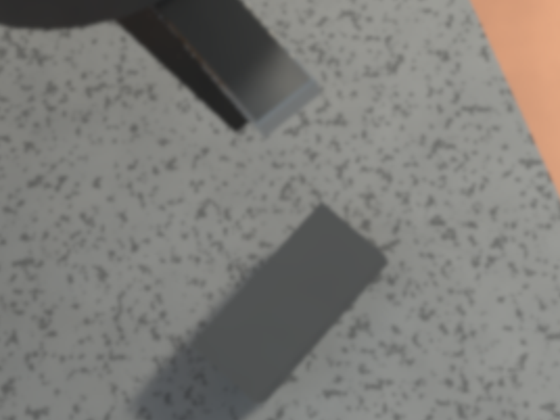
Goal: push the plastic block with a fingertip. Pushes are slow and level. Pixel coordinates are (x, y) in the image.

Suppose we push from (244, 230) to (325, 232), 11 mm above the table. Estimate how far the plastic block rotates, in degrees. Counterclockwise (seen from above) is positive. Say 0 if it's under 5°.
-16
